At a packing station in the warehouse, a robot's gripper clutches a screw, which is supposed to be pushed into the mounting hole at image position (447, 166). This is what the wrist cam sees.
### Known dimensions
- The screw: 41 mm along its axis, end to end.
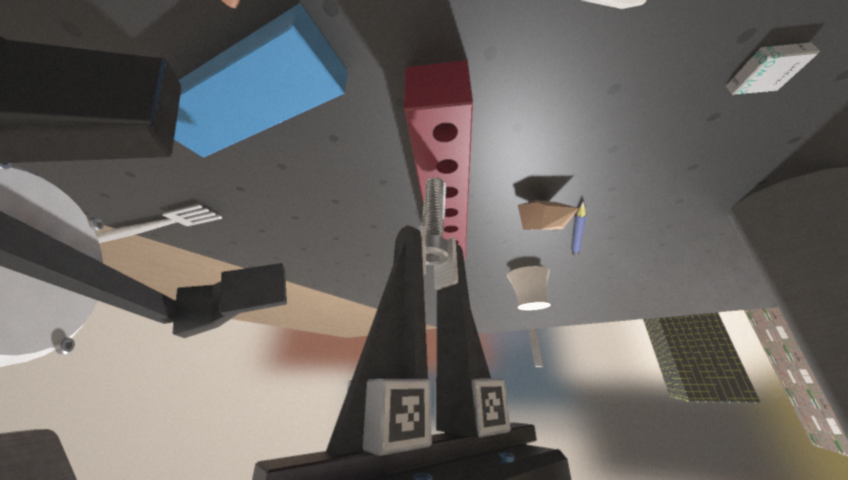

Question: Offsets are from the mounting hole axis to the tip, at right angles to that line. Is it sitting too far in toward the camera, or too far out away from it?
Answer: Too far out away from it

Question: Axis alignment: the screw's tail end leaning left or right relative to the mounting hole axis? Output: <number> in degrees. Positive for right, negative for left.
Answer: -5

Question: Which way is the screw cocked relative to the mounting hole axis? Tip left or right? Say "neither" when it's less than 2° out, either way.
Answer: right

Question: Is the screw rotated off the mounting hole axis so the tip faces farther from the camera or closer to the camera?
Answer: farther

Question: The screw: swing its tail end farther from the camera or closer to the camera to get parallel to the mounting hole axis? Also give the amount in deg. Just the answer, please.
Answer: 4° farther
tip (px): (435, 183)
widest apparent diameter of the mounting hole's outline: 22 px
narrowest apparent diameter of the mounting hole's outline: 15 px
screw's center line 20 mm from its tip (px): (433, 216)
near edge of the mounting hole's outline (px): (447, 158)
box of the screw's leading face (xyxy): [426, 176, 445, 189]
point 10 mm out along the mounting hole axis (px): (448, 183)
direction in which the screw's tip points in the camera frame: [0.08, -0.86, 0.50]
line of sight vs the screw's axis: 49°
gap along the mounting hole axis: 5.9 mm
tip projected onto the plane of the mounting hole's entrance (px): (435, 174)
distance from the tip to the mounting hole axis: 7.7 mm
